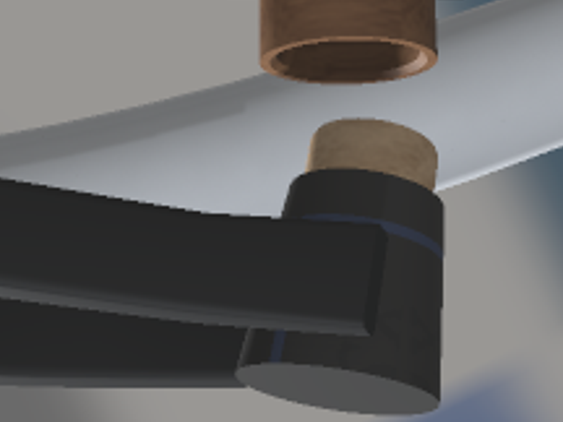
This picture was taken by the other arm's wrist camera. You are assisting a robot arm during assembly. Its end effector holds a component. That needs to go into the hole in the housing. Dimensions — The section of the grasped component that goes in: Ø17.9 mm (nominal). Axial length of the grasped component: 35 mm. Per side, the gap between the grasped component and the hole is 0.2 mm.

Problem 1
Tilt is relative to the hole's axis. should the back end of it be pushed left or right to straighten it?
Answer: right
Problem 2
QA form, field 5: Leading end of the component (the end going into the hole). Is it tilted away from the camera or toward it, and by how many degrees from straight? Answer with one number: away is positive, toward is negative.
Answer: 13°
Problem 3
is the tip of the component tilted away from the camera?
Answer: yes
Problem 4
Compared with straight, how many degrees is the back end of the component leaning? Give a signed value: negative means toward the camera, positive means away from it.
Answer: -13°
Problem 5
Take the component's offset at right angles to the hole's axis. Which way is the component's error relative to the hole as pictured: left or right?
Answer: Right
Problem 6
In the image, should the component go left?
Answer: Yes
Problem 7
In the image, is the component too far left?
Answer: No
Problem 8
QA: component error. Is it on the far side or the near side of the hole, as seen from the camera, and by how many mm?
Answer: Far side, 14.6 mm
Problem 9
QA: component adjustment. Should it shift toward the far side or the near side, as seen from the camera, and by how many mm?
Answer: Near side, 14.6 mm
